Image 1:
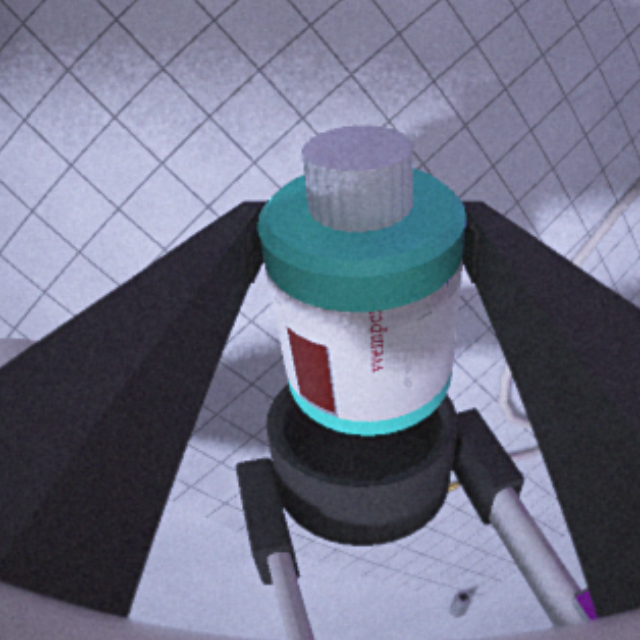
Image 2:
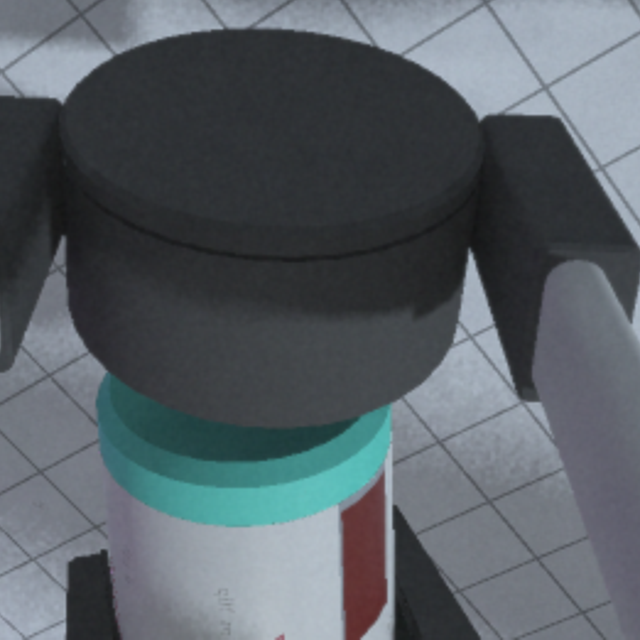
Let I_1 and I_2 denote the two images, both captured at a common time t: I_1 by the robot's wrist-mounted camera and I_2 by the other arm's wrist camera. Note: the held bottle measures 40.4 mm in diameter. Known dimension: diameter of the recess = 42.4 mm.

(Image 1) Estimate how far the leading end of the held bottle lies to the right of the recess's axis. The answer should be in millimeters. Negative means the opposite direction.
+2.3
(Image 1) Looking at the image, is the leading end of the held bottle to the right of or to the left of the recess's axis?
right
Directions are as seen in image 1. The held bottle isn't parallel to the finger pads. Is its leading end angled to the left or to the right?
right
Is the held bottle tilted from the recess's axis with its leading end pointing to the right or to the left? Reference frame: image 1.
right
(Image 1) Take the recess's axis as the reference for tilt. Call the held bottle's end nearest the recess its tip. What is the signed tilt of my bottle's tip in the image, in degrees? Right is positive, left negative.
2°
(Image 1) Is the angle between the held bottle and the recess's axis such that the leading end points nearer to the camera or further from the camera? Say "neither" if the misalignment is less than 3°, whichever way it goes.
further
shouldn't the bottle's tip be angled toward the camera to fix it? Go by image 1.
yes
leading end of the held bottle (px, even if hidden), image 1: [370, 373]
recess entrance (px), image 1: [361, 415]
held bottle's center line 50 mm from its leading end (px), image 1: [360, 198]
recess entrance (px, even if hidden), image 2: [261, 282]
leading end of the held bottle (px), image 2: [241, 375]
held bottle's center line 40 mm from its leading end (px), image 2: [254, 616]
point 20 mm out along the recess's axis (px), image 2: [255, 398]
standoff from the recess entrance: 15.0 mm
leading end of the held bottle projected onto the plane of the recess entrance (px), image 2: [245, 287]
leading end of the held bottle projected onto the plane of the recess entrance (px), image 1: [370, 416]
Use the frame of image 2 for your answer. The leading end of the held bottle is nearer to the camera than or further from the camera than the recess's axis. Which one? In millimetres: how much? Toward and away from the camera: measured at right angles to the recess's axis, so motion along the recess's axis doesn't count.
nearer, 1.2 mm
